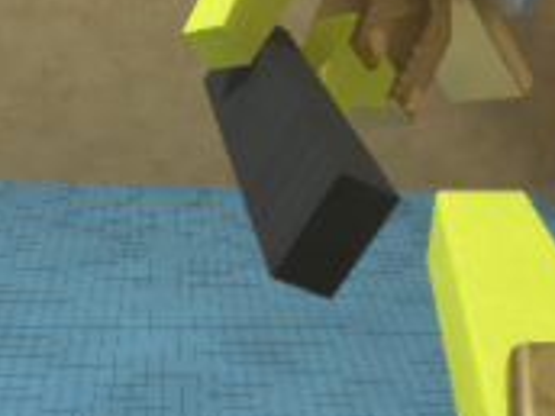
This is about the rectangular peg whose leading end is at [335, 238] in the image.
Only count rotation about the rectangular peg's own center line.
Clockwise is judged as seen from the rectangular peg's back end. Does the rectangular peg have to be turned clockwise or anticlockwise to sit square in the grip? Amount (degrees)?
24° anticlockwise

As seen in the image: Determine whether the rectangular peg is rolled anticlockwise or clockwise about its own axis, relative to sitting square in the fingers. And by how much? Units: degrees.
24° anticlockwise

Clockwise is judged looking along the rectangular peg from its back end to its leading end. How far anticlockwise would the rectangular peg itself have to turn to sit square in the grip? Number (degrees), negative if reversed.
24
